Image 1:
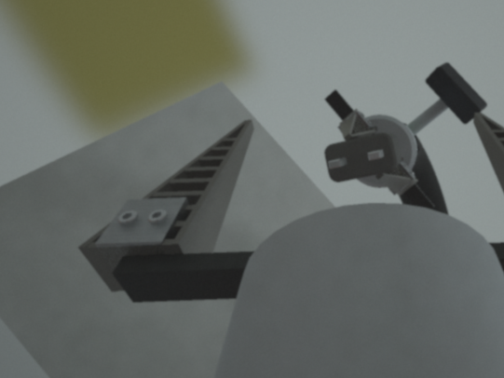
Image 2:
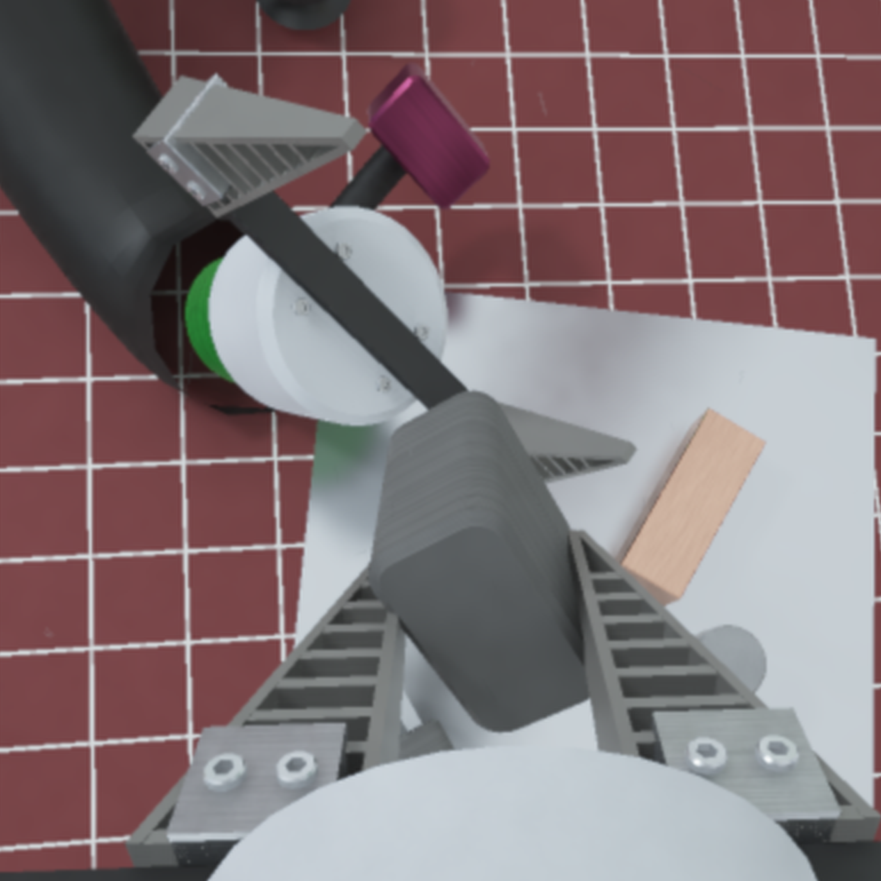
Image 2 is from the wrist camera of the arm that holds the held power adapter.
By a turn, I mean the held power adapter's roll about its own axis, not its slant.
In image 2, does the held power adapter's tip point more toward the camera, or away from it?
Away
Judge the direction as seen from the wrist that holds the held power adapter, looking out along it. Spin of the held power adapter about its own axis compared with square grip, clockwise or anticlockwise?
Anticlockwise
